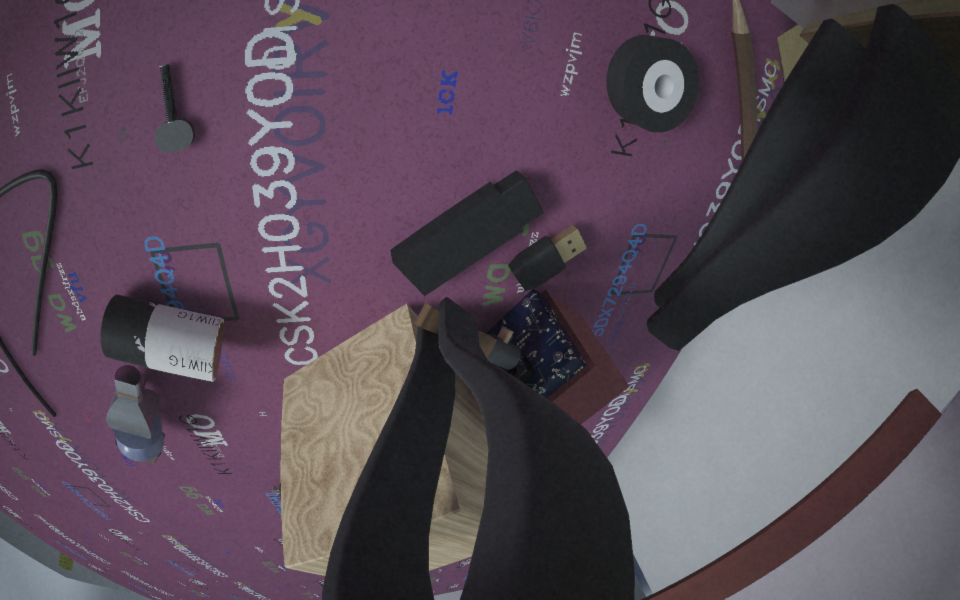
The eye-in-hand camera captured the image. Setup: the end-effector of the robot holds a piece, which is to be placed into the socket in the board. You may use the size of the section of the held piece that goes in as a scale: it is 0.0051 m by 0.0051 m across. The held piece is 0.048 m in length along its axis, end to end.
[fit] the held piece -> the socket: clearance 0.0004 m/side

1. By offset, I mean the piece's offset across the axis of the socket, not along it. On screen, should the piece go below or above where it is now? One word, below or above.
below
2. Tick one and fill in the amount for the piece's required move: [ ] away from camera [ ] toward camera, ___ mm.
Away from camera, 2.1 mm
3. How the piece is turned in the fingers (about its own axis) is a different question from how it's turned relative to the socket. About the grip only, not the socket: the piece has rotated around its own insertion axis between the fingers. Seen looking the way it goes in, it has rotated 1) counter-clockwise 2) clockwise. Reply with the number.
1
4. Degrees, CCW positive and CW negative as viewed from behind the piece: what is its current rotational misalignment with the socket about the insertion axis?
24°
